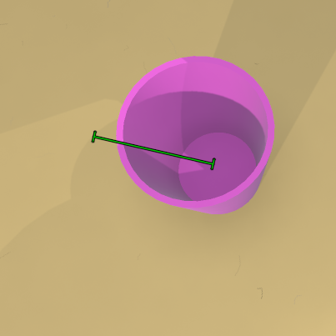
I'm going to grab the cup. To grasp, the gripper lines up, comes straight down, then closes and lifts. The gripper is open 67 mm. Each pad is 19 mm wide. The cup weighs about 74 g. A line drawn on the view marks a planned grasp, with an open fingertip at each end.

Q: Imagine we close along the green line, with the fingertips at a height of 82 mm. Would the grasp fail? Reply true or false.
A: false
